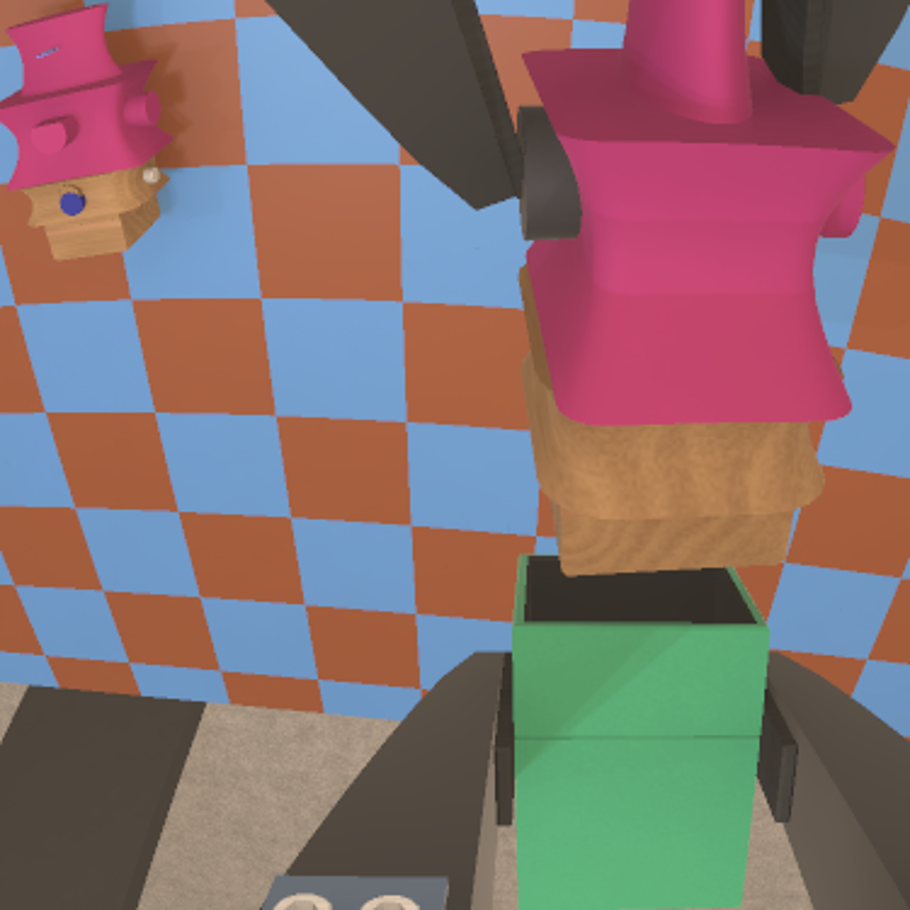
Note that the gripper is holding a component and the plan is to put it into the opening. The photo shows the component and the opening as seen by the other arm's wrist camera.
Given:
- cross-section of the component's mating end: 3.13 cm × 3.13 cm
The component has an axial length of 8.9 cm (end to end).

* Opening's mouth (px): (632, 586)
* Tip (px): (655, 508)
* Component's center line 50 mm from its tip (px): (675, 182)
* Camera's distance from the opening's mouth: 15.9 cm
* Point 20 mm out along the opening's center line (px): (635, 462)
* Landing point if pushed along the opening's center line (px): (652, 598)

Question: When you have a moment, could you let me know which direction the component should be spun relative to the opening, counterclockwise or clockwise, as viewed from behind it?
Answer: Clockwise

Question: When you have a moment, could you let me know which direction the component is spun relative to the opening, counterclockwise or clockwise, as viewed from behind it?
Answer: Counterclockwise

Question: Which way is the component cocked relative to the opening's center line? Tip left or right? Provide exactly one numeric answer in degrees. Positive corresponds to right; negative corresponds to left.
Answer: -1

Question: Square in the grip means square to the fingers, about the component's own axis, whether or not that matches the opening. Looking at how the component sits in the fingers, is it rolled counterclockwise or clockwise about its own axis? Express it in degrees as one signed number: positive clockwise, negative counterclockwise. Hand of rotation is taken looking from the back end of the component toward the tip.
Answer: +4

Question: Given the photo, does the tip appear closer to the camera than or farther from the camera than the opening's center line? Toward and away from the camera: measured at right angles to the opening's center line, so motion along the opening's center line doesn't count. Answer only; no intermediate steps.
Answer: Closer

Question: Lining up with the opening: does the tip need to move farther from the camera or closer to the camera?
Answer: Farther

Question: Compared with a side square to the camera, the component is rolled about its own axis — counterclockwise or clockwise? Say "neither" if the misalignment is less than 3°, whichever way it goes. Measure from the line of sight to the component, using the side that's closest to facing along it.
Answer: Counterclockwise

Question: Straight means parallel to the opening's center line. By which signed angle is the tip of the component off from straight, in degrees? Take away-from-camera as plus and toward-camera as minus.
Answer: +21°

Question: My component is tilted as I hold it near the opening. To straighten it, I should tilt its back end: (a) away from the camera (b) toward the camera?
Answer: a
